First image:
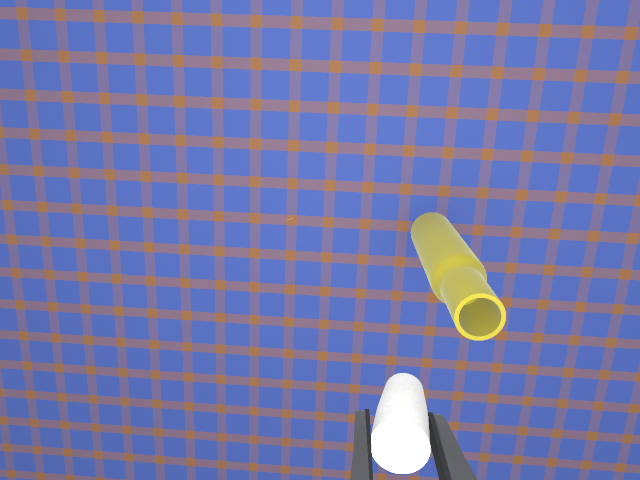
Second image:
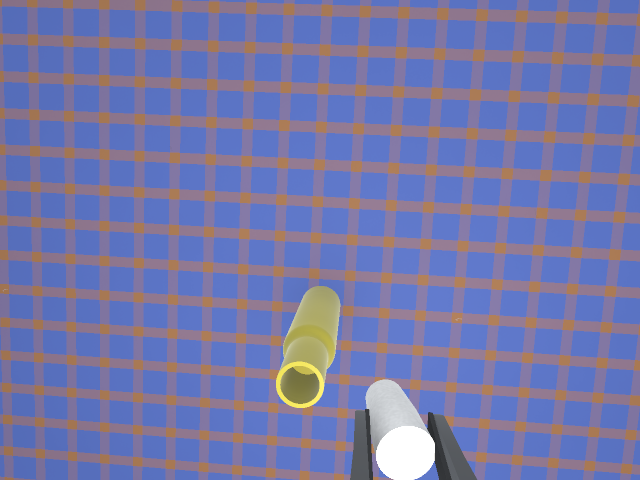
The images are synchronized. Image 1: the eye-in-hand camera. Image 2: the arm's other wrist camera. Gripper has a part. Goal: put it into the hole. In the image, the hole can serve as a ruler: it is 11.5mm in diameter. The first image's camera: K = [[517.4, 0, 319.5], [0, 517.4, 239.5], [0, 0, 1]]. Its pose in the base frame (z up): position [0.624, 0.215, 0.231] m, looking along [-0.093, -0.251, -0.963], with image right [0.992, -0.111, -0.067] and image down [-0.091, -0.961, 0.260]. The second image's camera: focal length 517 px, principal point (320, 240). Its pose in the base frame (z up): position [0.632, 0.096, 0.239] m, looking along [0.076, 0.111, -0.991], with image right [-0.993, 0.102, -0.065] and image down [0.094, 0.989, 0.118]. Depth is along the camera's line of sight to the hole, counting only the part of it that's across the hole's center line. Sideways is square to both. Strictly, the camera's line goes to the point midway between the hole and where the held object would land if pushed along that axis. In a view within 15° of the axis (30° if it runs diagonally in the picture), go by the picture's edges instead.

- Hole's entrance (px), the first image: (480, 317)
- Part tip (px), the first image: (404, 390)
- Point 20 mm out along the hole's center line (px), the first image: (499, 351)
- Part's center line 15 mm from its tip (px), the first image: (401, 424)
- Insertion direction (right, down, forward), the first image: [0.07, -0.26, 0.96]
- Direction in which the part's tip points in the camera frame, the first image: [0.19, -0.19, 0.96]
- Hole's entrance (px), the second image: (299, 384)
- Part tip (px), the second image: (384, 397)
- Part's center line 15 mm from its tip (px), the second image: (397, 431)
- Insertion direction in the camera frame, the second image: [0.07, -0.12, 0.99]
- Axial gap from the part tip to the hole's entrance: 25.3 mm
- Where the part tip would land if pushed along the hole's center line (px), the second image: (379, 359)
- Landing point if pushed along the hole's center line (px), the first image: (395, 342)

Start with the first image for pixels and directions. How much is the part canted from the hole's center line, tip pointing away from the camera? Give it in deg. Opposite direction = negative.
+6

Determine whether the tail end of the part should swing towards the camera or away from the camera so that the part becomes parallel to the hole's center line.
Away

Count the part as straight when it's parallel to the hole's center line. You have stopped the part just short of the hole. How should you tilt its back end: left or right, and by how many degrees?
Right, 6°

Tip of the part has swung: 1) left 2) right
2
